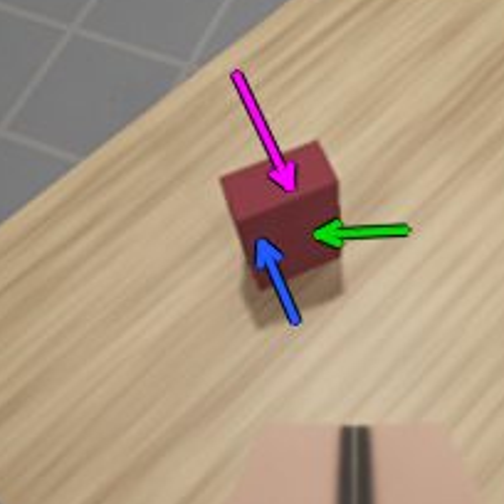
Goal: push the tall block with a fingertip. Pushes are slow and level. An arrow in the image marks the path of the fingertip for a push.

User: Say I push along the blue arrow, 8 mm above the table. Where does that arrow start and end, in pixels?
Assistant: From [295, 321] to [261, 242]

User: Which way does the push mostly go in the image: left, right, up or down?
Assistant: up

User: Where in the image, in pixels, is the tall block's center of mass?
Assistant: [286, 221]

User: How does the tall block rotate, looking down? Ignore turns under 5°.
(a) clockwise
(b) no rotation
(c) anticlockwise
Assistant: a
